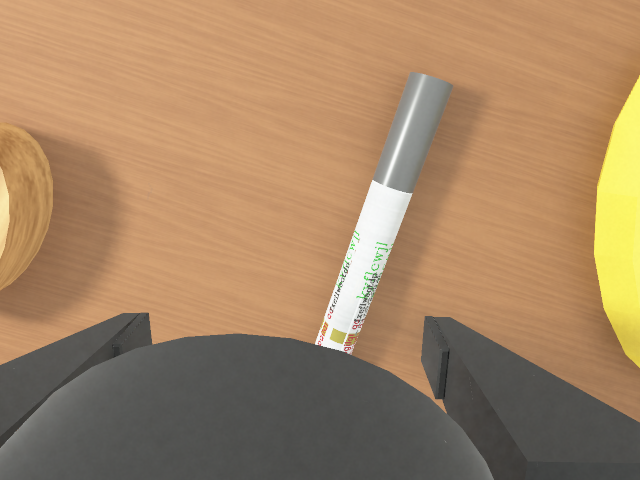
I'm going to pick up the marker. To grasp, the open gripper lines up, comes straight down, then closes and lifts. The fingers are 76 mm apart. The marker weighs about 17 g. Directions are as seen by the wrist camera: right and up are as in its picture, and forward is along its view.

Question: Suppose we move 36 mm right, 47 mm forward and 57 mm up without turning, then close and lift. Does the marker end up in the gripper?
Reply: Yes.
